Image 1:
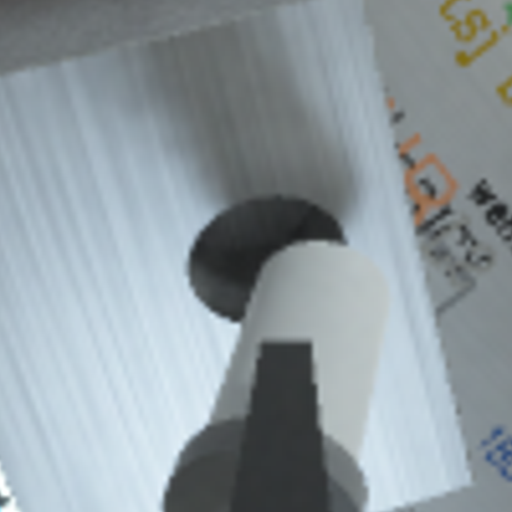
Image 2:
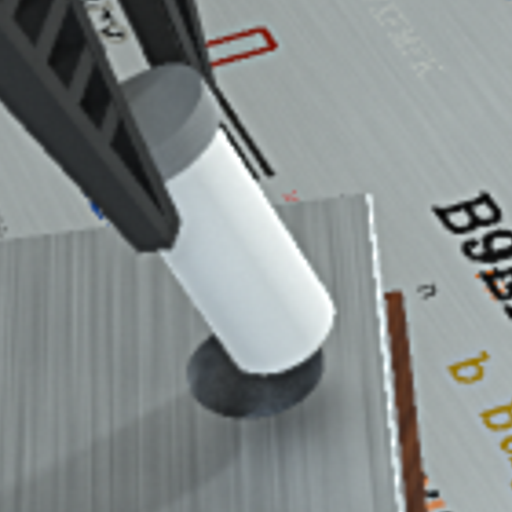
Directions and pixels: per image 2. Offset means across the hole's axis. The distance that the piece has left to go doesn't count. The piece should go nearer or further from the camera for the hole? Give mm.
Further, 2 mm.

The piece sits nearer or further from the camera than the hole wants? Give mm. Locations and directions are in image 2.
Nearer, 2 mm.

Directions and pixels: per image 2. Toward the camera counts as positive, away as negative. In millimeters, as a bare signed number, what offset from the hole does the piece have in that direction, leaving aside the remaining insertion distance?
2

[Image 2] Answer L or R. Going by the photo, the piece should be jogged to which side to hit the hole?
L

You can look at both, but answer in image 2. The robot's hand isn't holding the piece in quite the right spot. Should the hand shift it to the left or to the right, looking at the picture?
It should shift it to the left.

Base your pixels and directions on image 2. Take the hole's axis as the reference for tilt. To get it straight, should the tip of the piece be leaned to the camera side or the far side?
Lean it 7° to the far side.

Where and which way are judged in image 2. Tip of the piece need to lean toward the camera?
No

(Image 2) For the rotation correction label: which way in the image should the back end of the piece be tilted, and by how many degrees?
Right, 19°

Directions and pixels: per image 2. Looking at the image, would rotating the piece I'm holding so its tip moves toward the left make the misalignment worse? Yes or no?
No

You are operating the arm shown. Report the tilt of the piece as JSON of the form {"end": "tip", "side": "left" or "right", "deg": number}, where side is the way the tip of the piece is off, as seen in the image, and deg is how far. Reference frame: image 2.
{"end": "tip", "side": "right", "deg": 19}
